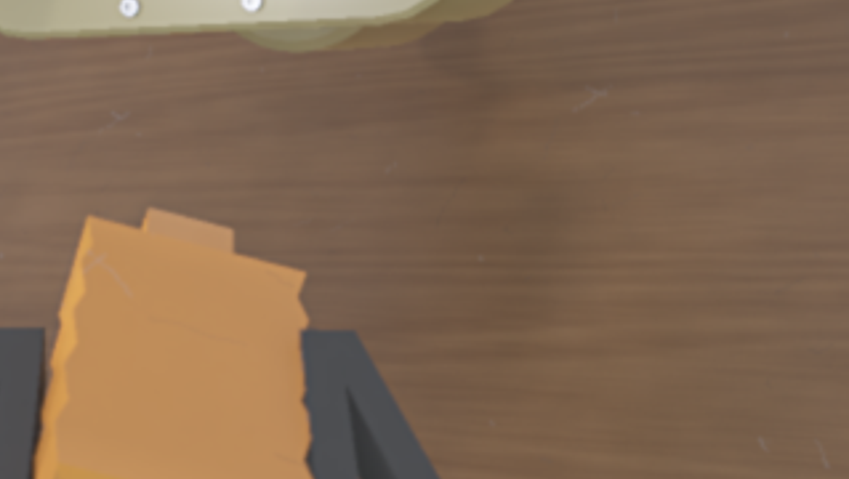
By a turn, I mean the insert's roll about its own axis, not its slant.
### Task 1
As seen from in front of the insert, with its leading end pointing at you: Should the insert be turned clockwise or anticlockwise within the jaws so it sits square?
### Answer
clockwise
